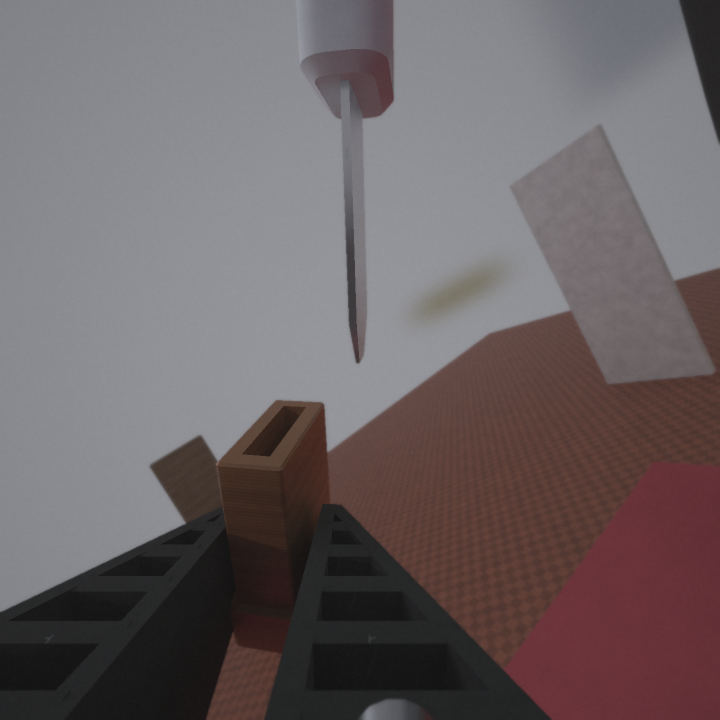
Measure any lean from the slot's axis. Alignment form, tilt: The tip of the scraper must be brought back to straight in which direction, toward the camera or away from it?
The tip must be brought back 3° away from the camera.
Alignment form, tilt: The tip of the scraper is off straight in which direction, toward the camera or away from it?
The tip is off straight by 3° toward the camera.
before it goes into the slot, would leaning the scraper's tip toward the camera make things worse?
yes
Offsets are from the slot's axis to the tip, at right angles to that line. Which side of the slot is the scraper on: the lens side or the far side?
the far side
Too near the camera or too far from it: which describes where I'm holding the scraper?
Too far from it.
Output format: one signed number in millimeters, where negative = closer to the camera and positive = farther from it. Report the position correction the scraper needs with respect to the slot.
-7.6
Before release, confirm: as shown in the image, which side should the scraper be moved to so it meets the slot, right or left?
Left
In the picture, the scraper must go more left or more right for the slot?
More left
